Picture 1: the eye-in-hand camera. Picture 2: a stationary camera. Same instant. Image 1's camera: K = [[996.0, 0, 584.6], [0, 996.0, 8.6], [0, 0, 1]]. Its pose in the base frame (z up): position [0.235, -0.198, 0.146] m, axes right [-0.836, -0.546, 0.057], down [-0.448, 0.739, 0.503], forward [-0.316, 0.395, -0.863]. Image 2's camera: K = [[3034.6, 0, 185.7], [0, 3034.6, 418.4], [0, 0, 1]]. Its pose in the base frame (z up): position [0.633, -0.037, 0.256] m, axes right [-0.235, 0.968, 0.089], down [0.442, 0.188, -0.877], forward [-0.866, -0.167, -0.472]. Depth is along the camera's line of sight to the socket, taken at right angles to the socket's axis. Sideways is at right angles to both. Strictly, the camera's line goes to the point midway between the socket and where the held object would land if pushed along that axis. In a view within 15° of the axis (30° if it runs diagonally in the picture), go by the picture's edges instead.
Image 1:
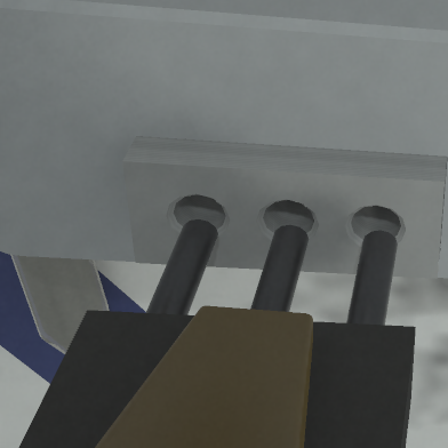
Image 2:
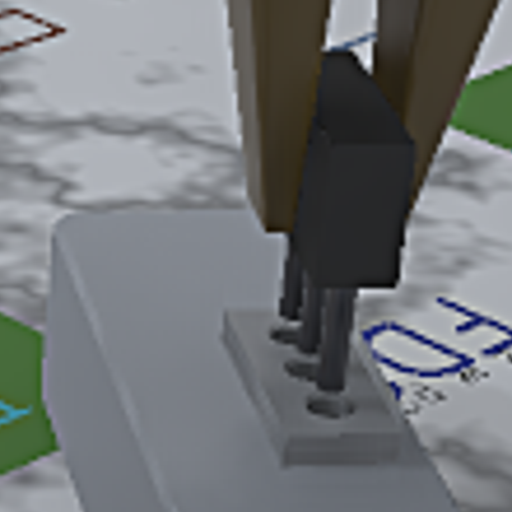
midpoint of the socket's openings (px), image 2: (310, 368)
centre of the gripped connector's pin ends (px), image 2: (311, 349)
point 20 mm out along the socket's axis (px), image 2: (324, 253)
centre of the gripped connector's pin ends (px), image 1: (290, 238)
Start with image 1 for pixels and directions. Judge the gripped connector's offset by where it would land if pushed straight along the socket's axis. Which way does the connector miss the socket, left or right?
right
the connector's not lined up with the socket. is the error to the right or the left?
to the right
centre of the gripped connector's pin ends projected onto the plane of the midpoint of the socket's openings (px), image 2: (309, 365)
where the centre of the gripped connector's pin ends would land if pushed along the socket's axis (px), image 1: (295, 223)
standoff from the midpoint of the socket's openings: 2.9 mm
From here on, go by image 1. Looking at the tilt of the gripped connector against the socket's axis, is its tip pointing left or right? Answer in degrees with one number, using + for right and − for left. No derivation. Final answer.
0
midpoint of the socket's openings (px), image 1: (287, 222)
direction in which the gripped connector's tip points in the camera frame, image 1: [-0.05, -0.50, 0.86]
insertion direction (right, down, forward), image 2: [-0.09, 0.88, 0.47]
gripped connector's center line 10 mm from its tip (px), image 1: (275, 292)
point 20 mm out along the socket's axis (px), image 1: (254, 336)
